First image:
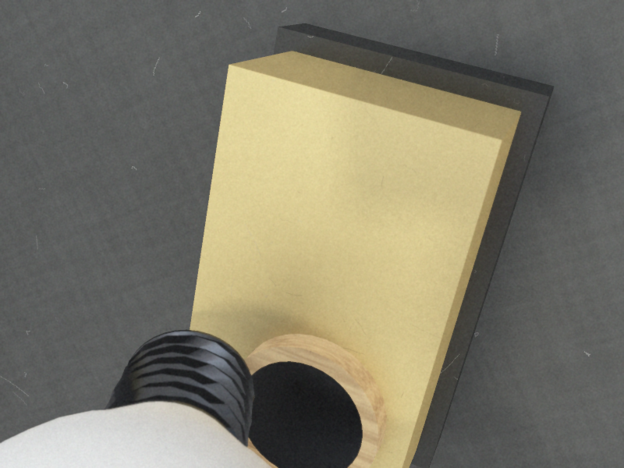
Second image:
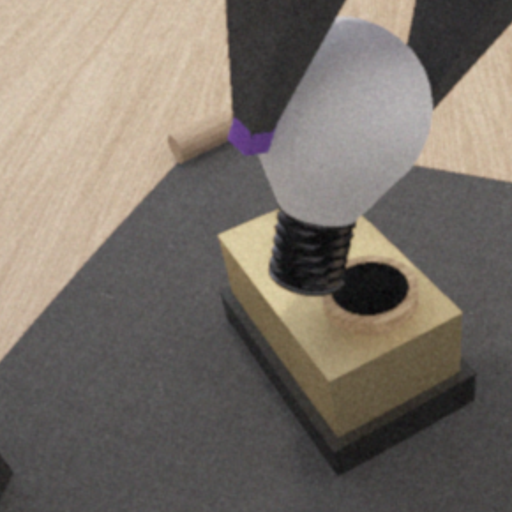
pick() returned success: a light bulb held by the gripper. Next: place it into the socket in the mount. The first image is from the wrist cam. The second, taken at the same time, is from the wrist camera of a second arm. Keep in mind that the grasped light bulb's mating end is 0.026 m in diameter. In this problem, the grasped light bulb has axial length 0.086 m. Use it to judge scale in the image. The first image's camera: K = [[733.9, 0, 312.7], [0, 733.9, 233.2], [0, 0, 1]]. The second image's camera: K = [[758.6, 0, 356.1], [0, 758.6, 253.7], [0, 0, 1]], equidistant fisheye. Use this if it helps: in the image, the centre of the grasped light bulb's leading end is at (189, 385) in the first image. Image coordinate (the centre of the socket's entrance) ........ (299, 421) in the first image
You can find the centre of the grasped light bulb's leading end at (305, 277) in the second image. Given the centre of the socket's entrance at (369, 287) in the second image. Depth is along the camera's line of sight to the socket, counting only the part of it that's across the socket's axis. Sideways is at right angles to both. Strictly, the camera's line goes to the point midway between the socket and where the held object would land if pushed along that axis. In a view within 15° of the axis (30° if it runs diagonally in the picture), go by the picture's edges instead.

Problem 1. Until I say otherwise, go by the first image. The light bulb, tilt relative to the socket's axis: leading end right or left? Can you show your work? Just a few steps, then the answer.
Leading end at (189, 385)
20 mm back along its center line: (170, 448)
If it were straight, that would be at (130, 442)
The difference has a component of 34.8 px right
At about 5.87 px/mm, that's 34.8 / 5.87 = 5.9 mm
Its tail end leans asin(5.9 / 20) = 17° that way, so its leading end points left
Answer: left
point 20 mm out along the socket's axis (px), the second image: (366, 243)
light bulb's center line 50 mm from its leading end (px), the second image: (333, 135)
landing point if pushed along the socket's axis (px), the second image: (308, 301)
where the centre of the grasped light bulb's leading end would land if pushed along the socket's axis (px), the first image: (216, 359)
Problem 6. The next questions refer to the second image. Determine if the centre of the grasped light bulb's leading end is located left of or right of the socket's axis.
left
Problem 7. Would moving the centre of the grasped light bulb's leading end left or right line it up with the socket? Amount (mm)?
right, 21.2 mm
